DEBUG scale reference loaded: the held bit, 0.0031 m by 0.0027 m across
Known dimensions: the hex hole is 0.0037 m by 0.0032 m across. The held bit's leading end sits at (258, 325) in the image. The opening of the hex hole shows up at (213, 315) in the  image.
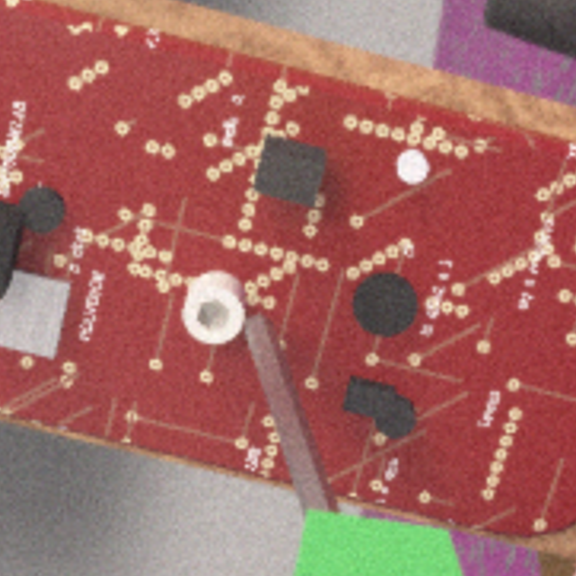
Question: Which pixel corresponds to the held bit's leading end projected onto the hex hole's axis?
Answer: (213, 316)

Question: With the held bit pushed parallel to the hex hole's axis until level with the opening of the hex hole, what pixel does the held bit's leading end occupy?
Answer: (258, 324)

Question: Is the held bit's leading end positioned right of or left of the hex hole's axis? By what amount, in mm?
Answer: Right, 4.8 mm

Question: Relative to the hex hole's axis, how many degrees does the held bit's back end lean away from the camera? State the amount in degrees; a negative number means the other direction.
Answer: 0.9

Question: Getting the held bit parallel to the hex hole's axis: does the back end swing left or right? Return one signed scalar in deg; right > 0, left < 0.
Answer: -11.3

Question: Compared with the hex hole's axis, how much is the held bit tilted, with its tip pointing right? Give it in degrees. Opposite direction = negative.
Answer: -11.3
